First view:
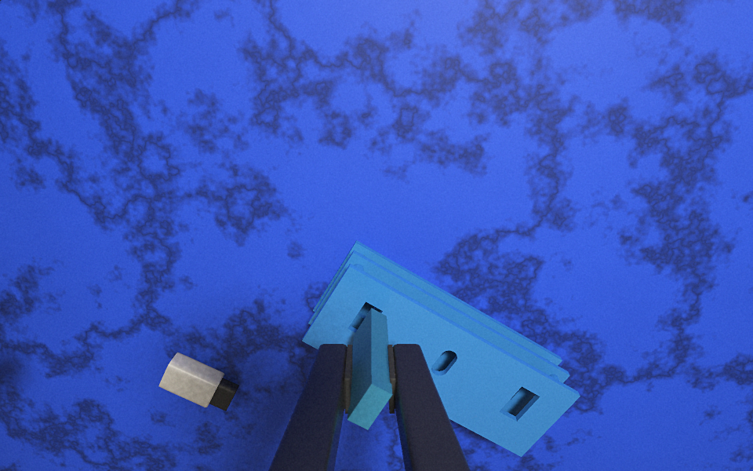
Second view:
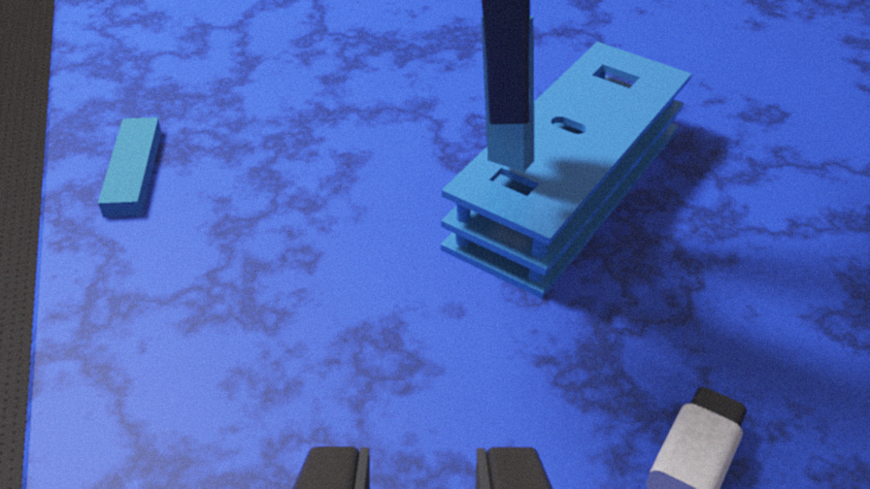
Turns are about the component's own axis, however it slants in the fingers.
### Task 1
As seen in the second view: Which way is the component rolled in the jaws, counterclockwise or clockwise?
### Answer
clockwise
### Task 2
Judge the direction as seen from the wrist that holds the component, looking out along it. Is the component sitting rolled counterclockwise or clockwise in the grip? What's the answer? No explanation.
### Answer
clockwise
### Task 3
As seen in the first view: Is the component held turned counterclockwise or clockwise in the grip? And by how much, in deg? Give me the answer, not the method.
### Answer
30.5 degrees clockwise
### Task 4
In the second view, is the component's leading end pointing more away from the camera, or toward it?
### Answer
away
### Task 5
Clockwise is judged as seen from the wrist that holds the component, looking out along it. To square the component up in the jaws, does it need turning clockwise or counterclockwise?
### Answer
counterclockwise
